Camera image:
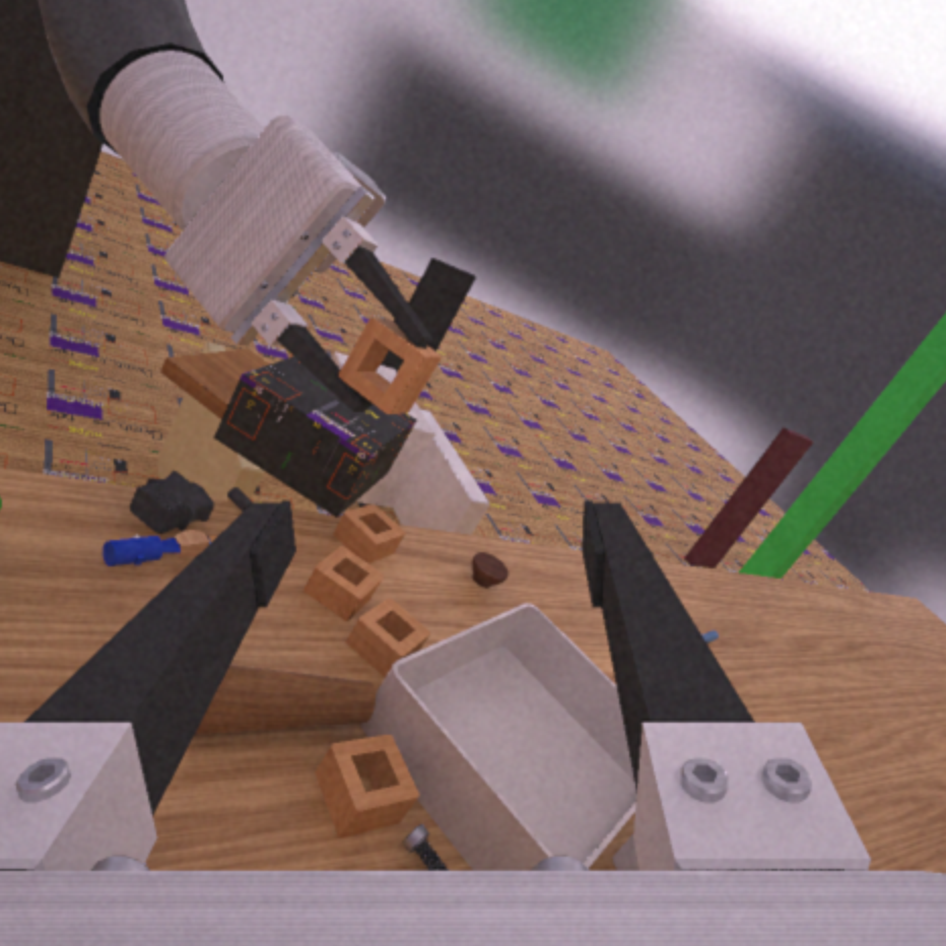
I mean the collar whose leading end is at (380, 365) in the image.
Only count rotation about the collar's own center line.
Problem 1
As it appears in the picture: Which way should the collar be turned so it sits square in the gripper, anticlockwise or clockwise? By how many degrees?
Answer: 12° clockwise
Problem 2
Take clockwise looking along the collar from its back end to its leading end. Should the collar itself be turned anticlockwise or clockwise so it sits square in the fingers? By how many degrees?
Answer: 12° anticlockwise
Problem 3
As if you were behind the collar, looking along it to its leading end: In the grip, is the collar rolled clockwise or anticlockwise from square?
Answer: clockwise
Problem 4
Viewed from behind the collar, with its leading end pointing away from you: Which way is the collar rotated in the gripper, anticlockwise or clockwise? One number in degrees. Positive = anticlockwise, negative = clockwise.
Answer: -12
